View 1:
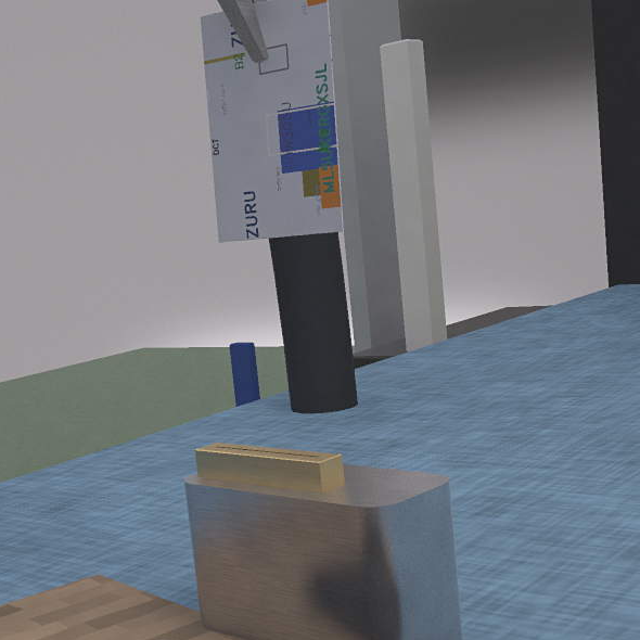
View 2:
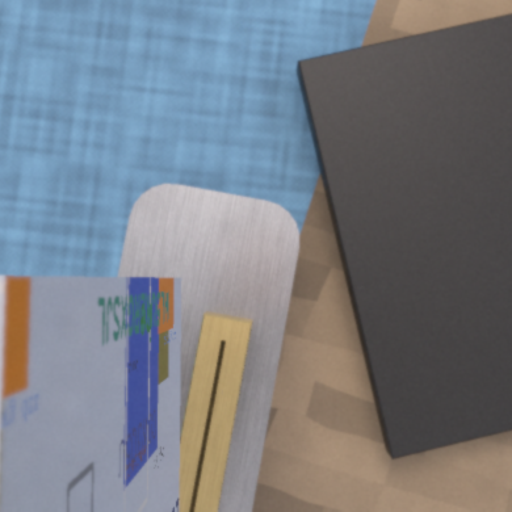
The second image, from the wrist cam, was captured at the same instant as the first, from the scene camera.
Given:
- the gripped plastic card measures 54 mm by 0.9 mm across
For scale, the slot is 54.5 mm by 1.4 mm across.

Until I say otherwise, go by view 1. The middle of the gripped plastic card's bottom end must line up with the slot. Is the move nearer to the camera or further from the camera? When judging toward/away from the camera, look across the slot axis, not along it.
Further

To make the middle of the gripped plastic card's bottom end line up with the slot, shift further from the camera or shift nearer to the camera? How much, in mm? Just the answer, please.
Further, 10.3 mm

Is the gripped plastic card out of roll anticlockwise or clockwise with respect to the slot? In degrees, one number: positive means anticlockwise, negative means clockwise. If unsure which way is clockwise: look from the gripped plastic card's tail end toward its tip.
10

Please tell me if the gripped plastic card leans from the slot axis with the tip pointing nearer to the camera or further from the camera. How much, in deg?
Nearer, 1°

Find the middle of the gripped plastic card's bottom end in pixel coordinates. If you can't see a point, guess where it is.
(278, 237)

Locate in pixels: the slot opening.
(264, 451)

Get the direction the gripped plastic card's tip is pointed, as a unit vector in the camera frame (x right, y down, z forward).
[0.09, 0.99, 0.13]

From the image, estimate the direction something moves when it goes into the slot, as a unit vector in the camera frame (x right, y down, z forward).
[0.12, 0.98, 0.15]

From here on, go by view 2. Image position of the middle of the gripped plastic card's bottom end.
(177, 442)

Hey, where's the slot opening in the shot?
(204, 442)

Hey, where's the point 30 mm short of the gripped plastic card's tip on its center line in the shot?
(144, 487)

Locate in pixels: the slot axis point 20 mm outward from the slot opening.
(198, 460)

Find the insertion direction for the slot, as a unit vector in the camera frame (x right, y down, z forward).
[-0.02, 0.09, 1.00]

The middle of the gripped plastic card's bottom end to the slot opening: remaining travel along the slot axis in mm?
83.9 mm

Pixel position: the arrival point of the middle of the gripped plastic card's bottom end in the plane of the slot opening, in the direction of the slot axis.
(209, 376)

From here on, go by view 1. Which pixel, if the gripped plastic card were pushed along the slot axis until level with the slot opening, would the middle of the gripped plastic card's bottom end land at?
(301, 453)

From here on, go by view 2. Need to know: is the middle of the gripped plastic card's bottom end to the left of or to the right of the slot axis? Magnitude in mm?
Right, 1.3 mm

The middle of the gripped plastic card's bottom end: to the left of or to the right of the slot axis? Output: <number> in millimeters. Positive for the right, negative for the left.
1.3
